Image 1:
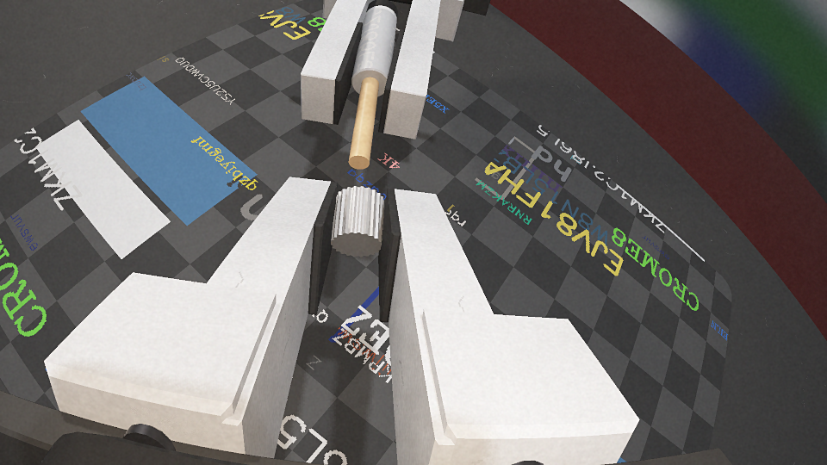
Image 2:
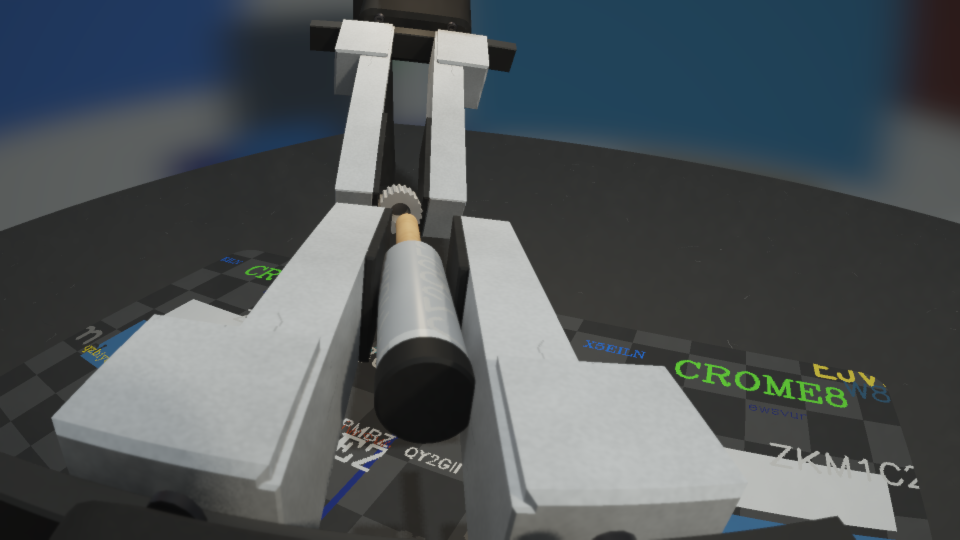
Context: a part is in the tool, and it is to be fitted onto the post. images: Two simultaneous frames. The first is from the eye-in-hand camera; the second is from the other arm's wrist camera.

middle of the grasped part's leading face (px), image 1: [359, 200]
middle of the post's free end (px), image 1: [358, 162]
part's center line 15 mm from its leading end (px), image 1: [356, 243]
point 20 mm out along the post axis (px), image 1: [352, 213]
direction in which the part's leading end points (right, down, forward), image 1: [0.00, -0.87, 0.50]
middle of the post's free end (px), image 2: [406, 224]
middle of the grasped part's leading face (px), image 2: [400, 213]
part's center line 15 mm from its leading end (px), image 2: [397, 204]
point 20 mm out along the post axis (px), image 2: [405, 208]
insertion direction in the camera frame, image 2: [0.16, 0.34, -0.93]
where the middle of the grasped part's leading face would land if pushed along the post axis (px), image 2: [400, 225]
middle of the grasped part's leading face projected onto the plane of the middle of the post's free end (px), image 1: [364, 163]
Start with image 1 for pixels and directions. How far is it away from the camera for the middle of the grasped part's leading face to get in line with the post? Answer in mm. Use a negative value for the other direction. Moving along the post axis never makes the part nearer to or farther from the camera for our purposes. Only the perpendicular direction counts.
-0.3
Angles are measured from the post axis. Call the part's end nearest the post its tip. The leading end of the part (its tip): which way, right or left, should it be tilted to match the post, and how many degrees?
Right, 2°
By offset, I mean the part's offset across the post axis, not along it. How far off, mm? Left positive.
-1.7 mm
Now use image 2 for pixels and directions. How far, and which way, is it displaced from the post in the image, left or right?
1.8 mm left
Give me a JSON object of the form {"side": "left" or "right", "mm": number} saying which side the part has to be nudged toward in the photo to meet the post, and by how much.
{"side": "right", "mm": 1.8}
